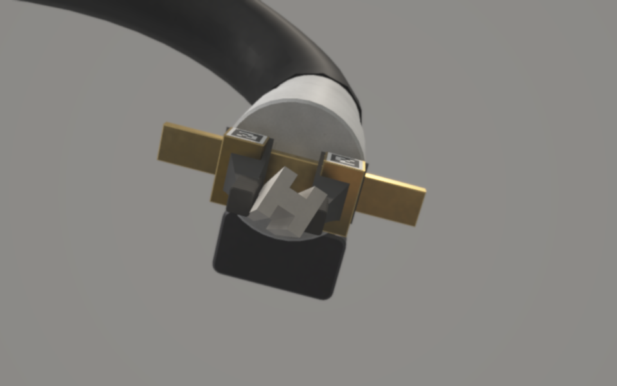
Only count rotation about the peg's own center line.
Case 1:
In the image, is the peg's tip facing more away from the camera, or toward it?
Toward

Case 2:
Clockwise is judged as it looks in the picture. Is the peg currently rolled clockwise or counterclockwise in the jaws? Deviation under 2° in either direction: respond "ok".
Clockwise

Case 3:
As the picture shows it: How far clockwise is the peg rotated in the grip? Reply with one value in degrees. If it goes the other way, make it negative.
+18
